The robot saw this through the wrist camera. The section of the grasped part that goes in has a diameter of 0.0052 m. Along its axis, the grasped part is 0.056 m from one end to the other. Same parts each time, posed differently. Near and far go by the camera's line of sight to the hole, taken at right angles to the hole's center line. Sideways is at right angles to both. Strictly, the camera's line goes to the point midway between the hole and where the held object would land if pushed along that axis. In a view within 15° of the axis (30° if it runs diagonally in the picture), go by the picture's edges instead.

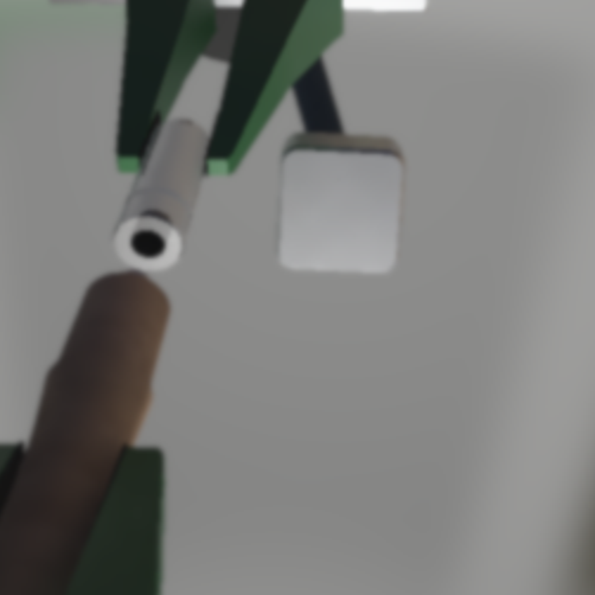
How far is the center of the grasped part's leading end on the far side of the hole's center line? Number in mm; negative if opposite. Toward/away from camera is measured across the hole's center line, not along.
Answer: 0.0
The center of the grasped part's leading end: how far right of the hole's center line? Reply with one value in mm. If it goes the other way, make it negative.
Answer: 0.0
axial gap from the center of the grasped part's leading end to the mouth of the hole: 9.6 mm

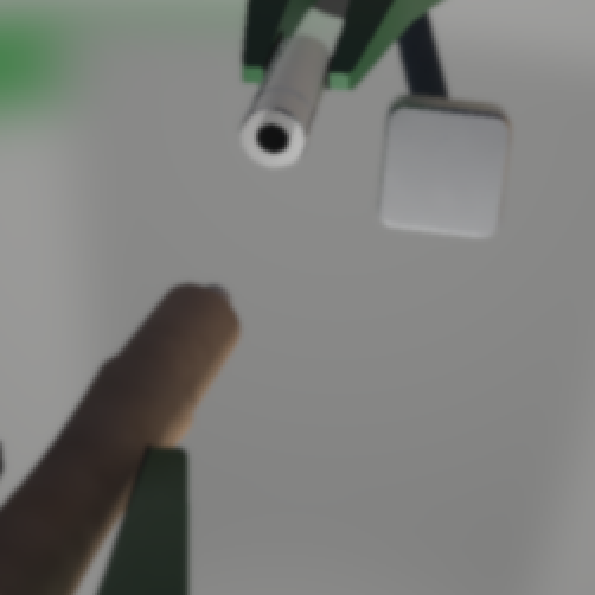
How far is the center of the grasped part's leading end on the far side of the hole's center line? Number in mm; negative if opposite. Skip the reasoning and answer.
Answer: 16.1
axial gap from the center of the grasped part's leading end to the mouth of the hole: 23.8 mm

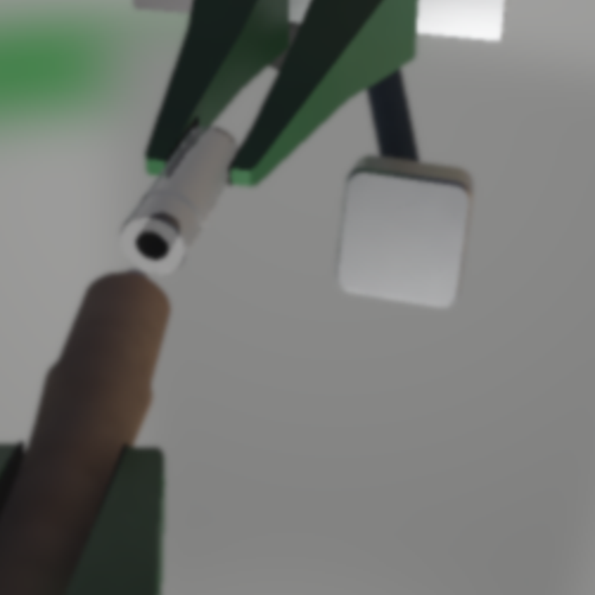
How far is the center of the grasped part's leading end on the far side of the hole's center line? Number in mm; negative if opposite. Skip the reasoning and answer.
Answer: -1.0
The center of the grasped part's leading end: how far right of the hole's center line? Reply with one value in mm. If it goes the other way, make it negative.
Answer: 0.8
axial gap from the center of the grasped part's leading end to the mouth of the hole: 10.1 mm

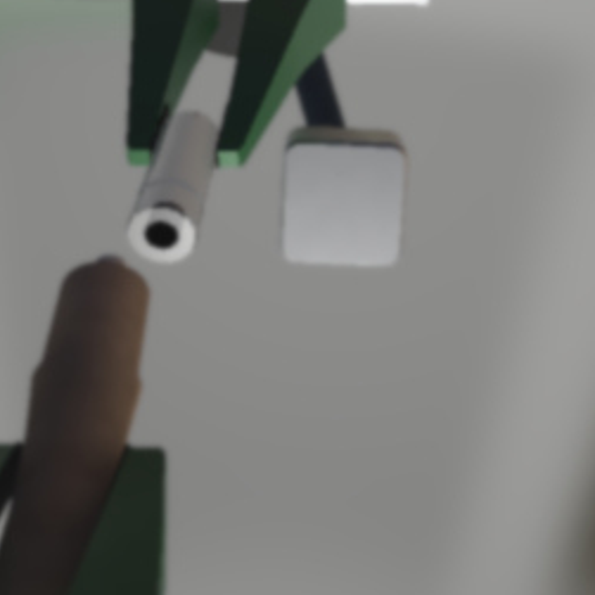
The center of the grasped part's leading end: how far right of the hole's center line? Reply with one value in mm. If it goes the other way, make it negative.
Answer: -6.1
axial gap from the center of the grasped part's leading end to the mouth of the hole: 10.7 mm

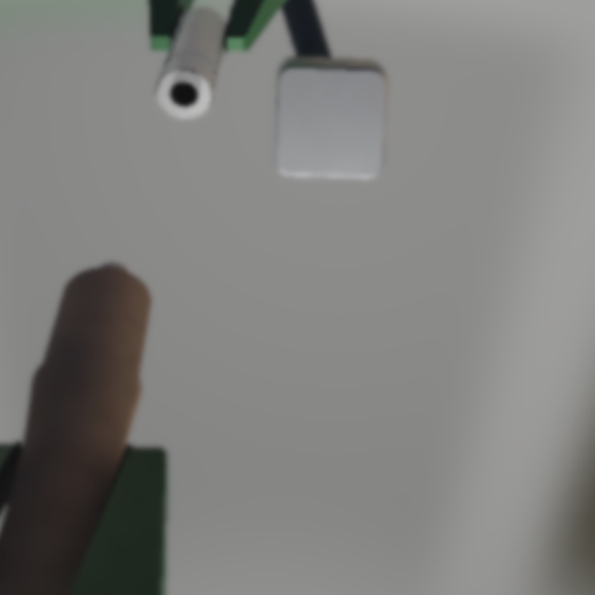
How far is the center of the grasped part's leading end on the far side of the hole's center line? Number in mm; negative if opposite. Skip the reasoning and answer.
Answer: 5.2
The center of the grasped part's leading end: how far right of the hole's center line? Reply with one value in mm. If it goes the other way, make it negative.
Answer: -2.7
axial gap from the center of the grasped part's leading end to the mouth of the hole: 51.2 mm

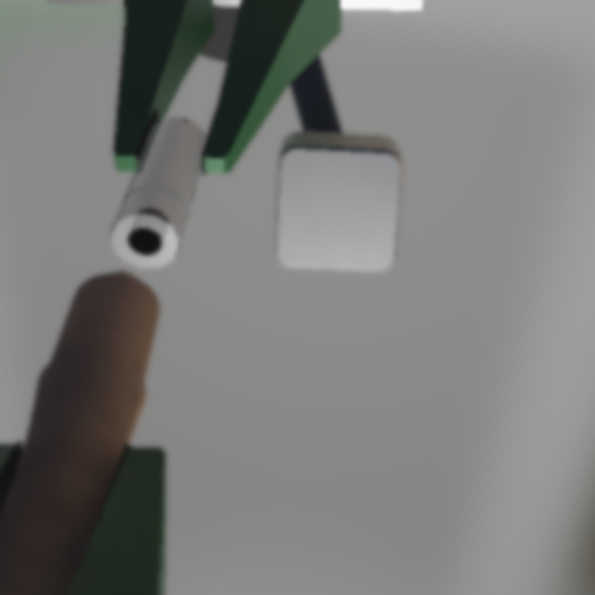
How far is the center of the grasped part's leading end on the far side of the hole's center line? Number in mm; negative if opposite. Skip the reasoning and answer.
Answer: 0.5
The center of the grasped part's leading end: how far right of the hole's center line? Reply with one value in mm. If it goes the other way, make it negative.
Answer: -1.0
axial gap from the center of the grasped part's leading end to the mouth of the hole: 10.5 mm
